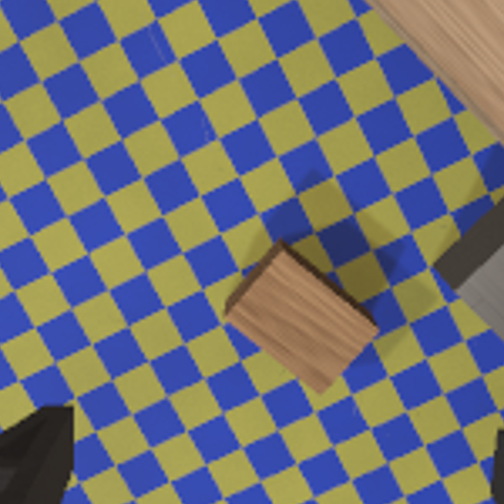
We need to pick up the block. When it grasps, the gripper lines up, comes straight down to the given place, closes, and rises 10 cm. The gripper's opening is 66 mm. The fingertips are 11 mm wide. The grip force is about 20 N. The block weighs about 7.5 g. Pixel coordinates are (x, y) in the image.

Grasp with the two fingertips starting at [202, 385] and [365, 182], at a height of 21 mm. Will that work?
No.
